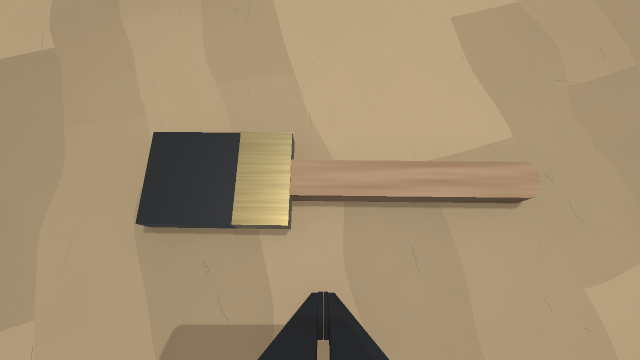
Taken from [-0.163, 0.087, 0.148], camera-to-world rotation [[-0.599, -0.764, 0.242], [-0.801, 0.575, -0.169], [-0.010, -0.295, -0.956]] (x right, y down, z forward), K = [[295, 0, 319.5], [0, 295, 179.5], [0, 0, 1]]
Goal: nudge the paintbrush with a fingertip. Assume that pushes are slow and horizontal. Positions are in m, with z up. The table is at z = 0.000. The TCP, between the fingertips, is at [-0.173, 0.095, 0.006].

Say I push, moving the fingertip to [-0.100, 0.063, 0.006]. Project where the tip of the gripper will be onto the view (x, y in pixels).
[287, 141]

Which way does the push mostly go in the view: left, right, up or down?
up

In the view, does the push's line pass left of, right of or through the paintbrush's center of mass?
Through it

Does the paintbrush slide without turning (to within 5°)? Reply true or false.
true
